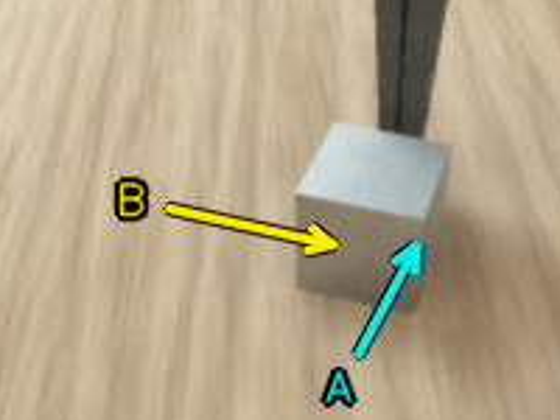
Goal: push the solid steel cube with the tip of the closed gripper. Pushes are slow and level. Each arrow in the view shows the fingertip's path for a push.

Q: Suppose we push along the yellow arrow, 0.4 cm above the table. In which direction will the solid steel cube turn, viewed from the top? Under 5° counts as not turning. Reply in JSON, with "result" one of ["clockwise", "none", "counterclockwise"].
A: {"result": "none"}
